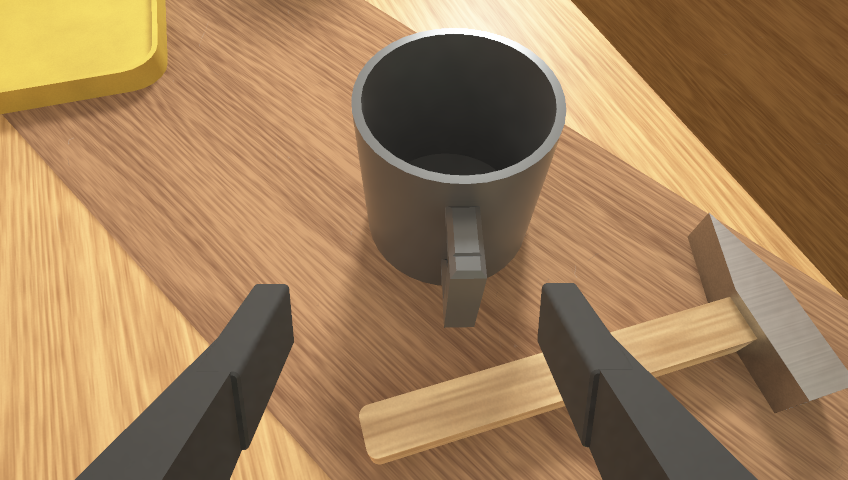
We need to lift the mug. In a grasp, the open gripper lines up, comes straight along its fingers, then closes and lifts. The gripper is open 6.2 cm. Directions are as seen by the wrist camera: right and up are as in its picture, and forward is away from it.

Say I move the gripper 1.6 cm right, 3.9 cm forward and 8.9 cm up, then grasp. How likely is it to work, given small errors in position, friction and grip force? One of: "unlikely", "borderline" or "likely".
unlikely
